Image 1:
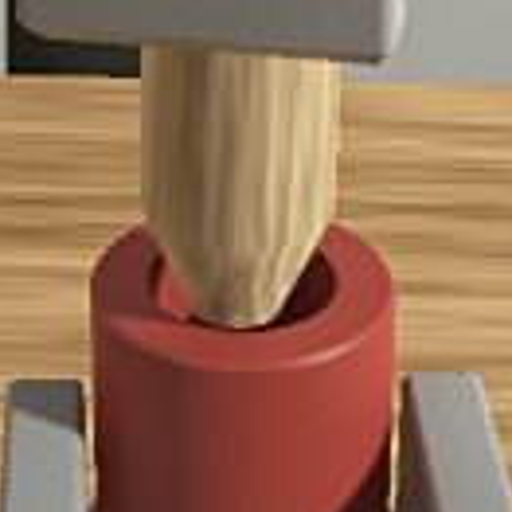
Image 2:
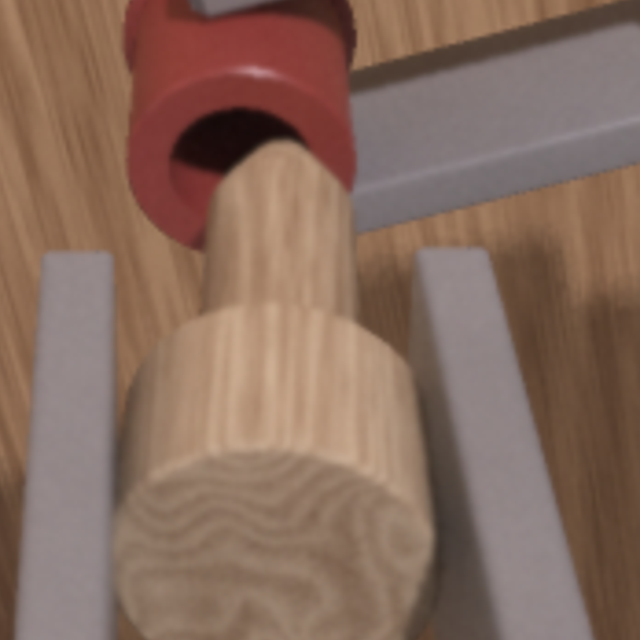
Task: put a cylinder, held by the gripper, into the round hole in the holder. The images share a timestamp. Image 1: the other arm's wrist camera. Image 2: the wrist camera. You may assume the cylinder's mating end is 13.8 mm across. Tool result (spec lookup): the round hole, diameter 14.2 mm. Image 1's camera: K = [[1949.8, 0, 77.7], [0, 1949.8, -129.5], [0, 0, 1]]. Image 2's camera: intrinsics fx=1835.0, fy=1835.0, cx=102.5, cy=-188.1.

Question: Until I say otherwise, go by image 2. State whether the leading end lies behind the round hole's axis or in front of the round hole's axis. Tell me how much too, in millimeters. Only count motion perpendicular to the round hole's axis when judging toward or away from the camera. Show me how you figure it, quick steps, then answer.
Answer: Image 2: leading end at (282, 168), round hole at (240, 168)
Image 1: leading end at (234, 304), round hole at (242, 278)
Let g be the gap along the axis, d the offset away from image 2's camera, and s the offset to the right in image 2
s ≈ 4.1 mm
In image 2 it looks 0.0 mm out along the axis: 0.58 g + 0.81 d - 0.02 s = 0.0
In image 1 it looks -1.9 mm out along the axis: 0.85 g + 0.08 d - 0.52 s = -1.9
Solving: g = 0.3 mm, d = -0.1 mm
Answer: 0.1 mm in front

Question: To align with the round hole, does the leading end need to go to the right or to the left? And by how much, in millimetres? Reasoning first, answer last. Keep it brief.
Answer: Leading end at (282, 168), round hole at (240, 168)
Gap along the axis ≈ 0.3 mm
Pushed straight in, it lands at (282, 166)
Its miss has a component of 41.6 px to the right
Scale that way ≈ 10.22 px/mm
Offset = 41.6 / 10.22 = 4.1 mm
Answer: 4.1 mm left

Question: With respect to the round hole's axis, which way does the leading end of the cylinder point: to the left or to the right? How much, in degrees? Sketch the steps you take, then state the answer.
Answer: Leading end at (282, 168)
50 mm back along its center line: (272, 563)
If it were straight, that would be at (302, 571)
The difference has a component of 30.1 px to the left
At about 13.73 px/mm, that's 30.1 / 13.73 = 2.2 mm
Its back end leans asin(2.2 / 50) = 3° that way, so its leading end points to the right
Answer: 3° right

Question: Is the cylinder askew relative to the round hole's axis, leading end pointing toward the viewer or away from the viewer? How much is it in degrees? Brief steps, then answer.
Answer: Leading end at (282, 168)
50 mm back along its center line: (272, 563)
If it were straight, that would be at (302, 571)
The difference has a component of 7.6 px toward the viewer
At about 10.13 px/mm, that's 7.6 / 10.13 = 0.8 mm
Its back end leans asin(0.8 / 50) = 1° that way, so its leading end points away from the viewer
Answer: 1° away

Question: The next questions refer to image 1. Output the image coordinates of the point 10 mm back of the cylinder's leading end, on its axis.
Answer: (237, 179)

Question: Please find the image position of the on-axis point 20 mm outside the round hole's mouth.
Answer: (242, 32)

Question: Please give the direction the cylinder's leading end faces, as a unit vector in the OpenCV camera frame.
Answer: [0.00, 0.95, 0.30]

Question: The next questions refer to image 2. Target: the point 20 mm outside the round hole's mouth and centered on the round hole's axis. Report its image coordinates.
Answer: (242, 301)

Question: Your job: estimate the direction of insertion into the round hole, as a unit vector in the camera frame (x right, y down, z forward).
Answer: [0.06, -0.41, 0.91]

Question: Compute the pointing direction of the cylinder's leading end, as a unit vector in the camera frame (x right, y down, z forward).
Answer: [0.10, -0.40, 0.91]

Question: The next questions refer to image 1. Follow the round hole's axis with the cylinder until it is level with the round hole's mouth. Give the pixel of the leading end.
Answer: (234, 308)
